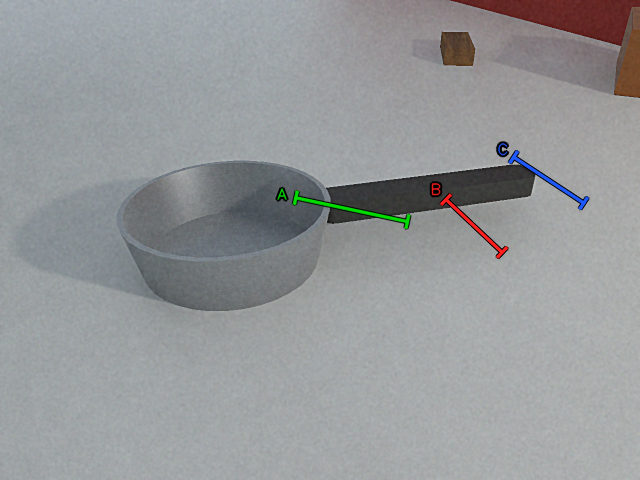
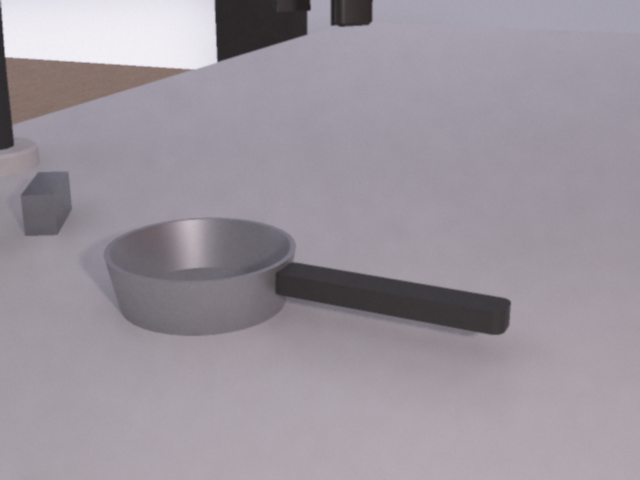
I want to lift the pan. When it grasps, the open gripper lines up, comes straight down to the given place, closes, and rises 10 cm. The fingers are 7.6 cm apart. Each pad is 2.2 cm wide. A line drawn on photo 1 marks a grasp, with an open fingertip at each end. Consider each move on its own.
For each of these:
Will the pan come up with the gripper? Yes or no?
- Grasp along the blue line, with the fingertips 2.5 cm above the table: No
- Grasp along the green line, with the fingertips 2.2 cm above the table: No
